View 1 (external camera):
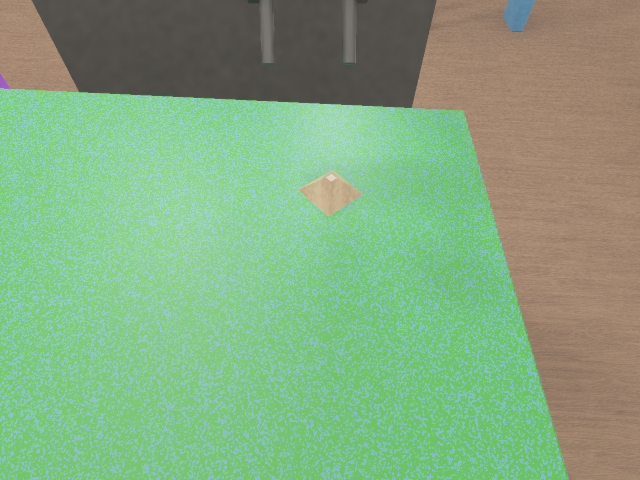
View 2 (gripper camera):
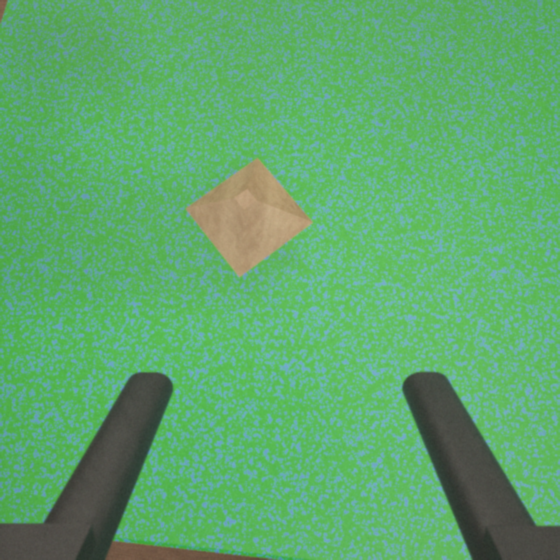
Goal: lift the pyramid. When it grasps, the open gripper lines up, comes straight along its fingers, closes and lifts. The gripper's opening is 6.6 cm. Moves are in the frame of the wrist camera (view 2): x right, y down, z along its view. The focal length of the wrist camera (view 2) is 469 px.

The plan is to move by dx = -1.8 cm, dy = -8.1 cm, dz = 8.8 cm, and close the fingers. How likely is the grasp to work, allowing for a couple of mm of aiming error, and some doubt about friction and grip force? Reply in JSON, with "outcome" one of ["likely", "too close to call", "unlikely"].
{"outcome": "unlikely"}

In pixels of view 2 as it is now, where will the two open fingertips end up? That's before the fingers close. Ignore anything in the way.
(177, 174) and (315, 173)

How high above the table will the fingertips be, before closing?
2.5 cm

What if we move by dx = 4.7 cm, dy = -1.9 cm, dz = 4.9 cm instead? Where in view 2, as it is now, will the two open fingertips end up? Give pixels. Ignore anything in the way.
(319, 310) and (487, 309)

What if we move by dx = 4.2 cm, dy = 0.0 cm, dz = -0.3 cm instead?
(318, 386) and (550, 386)

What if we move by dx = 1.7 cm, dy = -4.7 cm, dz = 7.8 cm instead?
(249, 244) and (394, 244)

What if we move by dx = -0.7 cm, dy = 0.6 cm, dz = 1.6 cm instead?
(165, 391) and (367, 391)

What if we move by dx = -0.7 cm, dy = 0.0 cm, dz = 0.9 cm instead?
(160, 378) and (372, 377)

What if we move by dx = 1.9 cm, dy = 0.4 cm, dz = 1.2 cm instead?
(244, 387) and (452, 387)

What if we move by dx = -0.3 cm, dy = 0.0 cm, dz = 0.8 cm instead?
(171, 379) and (386, 378)

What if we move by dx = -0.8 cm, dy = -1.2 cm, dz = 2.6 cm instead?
(167, 334) and (357, 334)
